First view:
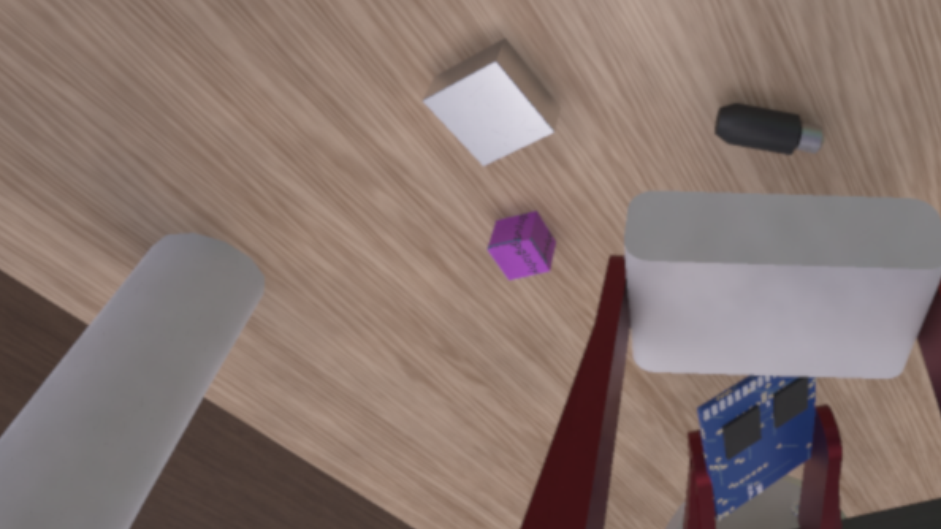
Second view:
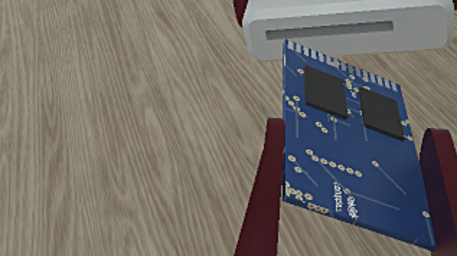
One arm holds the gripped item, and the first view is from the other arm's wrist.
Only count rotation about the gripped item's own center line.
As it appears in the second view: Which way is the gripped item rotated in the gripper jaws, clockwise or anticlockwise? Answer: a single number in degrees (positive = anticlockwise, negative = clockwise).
-22

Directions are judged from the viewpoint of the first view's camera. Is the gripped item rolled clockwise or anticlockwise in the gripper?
anticlockwise

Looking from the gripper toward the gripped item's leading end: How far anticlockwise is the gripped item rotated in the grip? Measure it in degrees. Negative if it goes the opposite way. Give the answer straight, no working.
-22

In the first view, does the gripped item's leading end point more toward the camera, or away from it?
toward
